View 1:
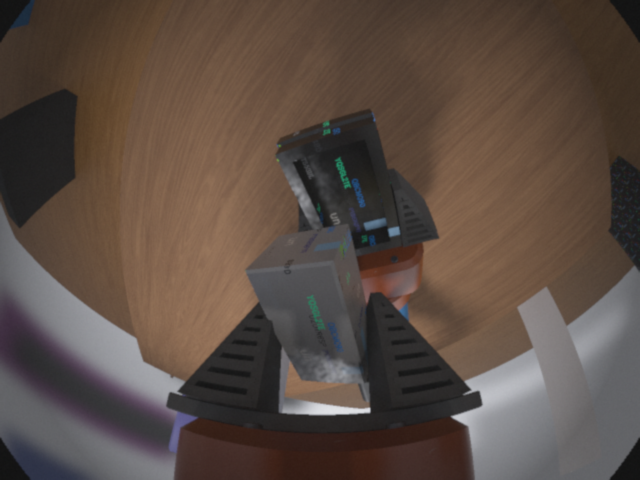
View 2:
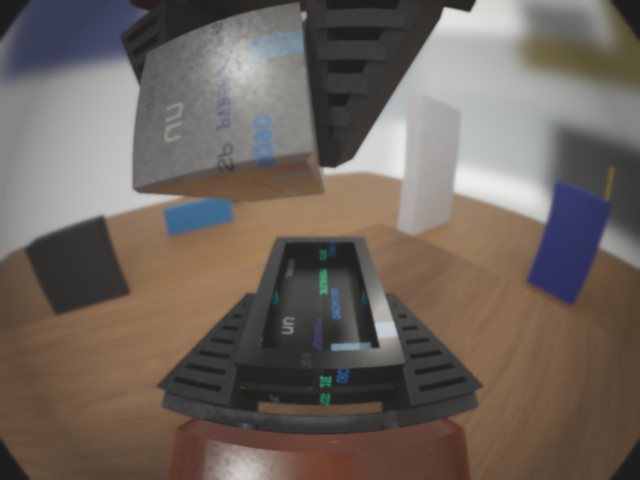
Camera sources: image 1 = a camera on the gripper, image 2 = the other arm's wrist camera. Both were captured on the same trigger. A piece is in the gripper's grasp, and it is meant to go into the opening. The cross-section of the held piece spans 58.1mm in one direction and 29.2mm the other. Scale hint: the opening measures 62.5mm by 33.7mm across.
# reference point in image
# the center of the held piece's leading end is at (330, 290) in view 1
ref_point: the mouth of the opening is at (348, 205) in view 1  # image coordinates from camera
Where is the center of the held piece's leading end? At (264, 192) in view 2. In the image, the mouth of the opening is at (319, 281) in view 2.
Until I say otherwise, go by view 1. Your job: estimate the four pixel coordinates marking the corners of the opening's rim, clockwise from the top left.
(292, 161), (365, 139), (390, 241), (335, 253)
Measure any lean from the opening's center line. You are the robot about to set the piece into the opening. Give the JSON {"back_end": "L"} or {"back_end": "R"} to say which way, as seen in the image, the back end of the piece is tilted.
{"back_end": "L"}
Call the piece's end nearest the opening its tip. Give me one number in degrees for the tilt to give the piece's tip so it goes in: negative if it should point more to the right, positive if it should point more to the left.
+11°
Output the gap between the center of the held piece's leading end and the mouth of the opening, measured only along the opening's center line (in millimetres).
38 mm
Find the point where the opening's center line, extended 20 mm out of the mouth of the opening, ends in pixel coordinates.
(350, 232)
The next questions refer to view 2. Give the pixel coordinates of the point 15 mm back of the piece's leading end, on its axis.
(260, 135)
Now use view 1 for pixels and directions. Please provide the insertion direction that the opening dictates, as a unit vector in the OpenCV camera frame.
[0.04, -0.68, 0.73]
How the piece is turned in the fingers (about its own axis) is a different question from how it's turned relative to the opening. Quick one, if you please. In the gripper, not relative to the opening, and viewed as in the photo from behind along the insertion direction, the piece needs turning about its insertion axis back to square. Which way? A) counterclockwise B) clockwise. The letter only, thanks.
B
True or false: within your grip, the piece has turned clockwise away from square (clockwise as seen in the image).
False
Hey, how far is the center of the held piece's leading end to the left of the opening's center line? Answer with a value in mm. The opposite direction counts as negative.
9
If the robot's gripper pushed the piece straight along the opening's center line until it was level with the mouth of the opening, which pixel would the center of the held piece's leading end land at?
(331, 232)
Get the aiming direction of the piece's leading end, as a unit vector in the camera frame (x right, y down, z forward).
[0.25, -0.41, 0.88]
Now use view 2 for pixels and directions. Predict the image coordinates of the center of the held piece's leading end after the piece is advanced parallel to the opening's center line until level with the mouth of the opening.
(278, 307)
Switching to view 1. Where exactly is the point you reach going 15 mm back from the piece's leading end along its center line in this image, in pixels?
(322, 312)
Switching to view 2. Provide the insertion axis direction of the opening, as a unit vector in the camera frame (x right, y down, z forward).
[0.00, 0.89, 0.46]
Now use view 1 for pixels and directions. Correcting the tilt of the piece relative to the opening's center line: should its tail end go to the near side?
no
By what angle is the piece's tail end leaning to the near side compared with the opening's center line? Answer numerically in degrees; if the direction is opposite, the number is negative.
19
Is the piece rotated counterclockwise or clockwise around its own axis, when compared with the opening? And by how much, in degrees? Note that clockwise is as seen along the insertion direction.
clockwise, 2 degrees
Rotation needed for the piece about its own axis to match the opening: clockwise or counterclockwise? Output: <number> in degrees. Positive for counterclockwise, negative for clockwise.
2
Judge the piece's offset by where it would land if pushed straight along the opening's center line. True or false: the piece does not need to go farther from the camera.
True
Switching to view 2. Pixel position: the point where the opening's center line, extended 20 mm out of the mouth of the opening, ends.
(319, 233)
